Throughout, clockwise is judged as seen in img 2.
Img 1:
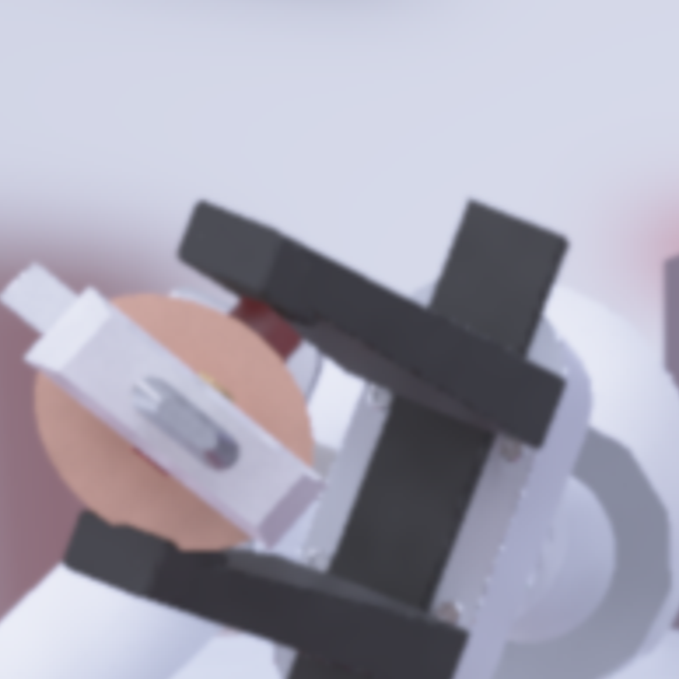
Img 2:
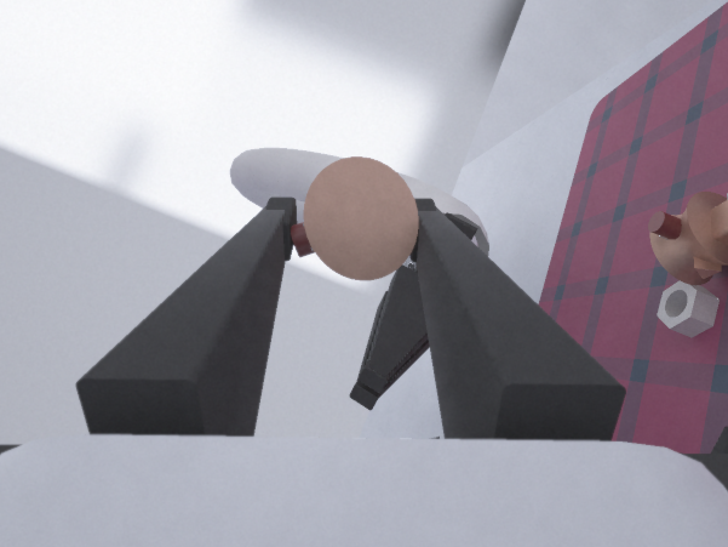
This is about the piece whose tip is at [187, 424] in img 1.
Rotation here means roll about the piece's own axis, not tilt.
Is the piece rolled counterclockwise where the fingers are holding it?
Yes
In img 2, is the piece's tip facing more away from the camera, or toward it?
Away
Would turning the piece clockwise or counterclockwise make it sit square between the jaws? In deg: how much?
19° clockwise
